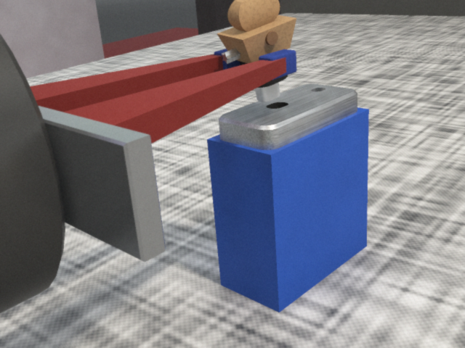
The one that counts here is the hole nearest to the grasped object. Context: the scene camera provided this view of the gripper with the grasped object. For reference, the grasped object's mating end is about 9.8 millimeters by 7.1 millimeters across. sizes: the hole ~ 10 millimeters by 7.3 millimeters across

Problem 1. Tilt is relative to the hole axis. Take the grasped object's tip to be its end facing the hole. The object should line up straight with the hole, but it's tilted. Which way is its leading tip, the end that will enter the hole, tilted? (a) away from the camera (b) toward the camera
a

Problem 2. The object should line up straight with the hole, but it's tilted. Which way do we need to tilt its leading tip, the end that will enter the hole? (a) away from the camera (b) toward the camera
b

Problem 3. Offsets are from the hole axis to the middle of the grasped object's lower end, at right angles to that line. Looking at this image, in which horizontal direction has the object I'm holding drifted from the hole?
To the left.

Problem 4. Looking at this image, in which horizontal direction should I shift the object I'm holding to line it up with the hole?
To the right.

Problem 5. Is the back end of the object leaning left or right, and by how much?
Left, 6.3°

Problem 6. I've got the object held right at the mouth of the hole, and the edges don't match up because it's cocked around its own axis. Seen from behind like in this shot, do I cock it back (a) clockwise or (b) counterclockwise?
b

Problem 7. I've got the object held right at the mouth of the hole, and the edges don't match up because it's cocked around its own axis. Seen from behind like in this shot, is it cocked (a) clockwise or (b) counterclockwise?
a

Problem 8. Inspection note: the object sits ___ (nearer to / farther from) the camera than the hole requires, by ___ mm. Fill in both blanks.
Nearer to, 8.2 mm

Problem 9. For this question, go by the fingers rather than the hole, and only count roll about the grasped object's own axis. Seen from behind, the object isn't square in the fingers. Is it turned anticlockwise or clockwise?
clockwise

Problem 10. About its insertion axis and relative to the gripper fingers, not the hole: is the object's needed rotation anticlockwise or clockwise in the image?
anticlockwise

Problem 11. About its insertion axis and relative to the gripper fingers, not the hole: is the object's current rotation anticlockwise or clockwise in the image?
clockwise
